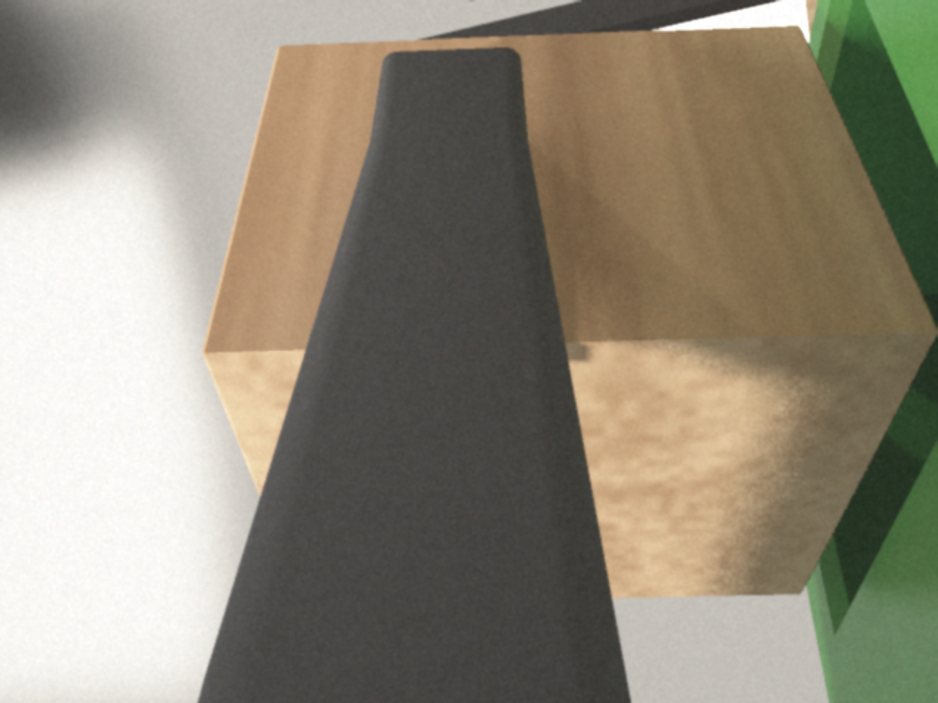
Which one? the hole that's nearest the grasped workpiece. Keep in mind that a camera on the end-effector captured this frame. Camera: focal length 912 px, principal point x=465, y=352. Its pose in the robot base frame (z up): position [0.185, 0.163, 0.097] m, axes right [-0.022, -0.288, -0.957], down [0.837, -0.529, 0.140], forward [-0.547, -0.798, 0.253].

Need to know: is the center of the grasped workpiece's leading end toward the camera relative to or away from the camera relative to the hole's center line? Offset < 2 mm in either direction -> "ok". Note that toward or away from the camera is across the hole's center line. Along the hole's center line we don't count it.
ok
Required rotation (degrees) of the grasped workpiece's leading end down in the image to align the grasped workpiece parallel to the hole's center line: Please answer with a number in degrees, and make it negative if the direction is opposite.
+1
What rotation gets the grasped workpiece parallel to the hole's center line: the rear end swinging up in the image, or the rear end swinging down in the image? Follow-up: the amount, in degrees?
up, 1°
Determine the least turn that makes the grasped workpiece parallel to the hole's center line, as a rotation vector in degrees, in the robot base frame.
[3, -3, 1]
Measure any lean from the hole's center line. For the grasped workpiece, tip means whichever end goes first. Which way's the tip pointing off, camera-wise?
Away from the camera.
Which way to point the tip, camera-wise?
Toward the camera.
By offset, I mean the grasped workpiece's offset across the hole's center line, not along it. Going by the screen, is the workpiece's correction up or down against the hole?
The correction is up on the screen.
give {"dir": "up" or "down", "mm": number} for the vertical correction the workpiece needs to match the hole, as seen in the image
{"dir": "up", "mm": 1.6}
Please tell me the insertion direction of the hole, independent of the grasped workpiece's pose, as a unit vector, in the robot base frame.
[0.03, -0.20, -0.98]
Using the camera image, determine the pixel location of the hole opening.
x=838, y=302
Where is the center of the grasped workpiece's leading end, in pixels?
x=802, y=316
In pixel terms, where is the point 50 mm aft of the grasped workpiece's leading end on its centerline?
x=396, y=328
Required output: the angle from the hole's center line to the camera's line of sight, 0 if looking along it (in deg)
74°
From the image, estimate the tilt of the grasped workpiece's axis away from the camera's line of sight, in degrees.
72°
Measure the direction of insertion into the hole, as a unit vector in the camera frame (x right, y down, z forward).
[0.99, -0.01, -0.11]
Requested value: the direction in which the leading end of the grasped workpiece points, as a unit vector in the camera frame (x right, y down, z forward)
[1.00, -0.03, -0.03]
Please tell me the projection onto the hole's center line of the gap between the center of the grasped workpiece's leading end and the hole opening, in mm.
4.2 mm
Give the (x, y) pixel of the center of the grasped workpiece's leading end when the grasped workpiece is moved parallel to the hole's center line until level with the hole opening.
x=838, y=315
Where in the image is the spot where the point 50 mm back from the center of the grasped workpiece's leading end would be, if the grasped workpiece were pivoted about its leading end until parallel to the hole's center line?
x=400, y=322
